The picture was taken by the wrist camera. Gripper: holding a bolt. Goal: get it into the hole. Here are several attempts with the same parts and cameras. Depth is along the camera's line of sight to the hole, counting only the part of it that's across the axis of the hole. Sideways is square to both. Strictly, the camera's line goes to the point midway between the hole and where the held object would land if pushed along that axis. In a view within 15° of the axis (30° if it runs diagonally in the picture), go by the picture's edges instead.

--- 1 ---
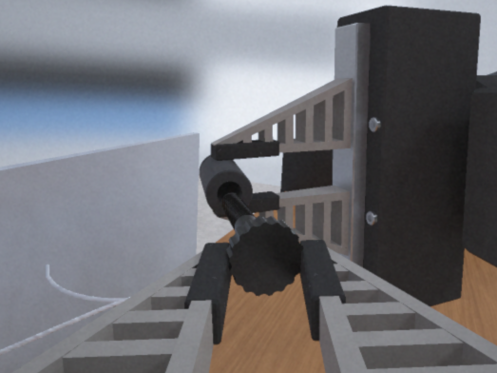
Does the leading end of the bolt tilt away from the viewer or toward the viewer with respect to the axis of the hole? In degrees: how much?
1 degree away
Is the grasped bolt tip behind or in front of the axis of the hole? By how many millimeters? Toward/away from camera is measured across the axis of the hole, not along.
1.9 mm behind
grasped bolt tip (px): (231, 202)
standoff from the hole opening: 2.3 mm

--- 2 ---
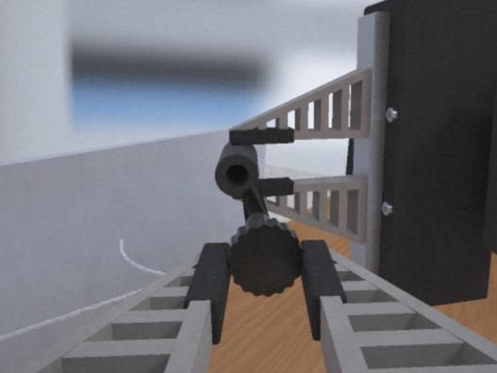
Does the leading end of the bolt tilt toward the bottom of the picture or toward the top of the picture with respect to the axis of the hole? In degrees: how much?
0 degrees
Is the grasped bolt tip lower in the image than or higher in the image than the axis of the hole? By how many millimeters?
3.8 mm lower
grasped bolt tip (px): (252, 196)
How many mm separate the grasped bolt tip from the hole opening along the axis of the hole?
Unclear when looking along the axis: about 0 to 12 mm. A side view would help.

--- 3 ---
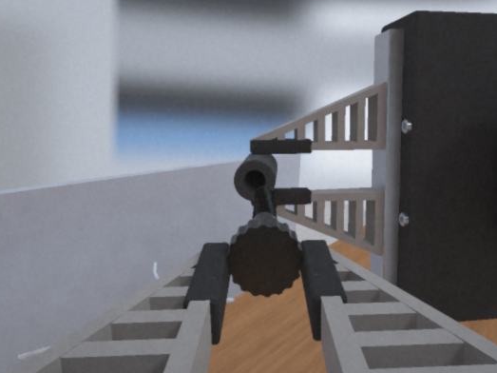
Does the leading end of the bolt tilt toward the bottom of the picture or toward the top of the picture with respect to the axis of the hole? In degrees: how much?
4 degrees up
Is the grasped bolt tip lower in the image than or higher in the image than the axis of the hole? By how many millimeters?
1.4 mm lower
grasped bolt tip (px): (264, 195)
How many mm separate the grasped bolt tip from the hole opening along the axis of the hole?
Unclear when looking along the axis: about 4 to 18 mm. A side view would help.

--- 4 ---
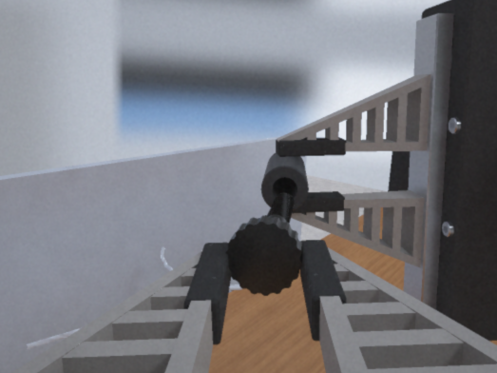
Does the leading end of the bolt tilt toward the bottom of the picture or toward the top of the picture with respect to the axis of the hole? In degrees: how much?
2 degrees down
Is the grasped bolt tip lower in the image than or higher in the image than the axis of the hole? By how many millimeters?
3.7 mm lower
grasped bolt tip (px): (284, 202)
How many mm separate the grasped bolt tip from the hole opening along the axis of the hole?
Unclear when looking along the axis: about 0 to 2 mm. A side view would help.
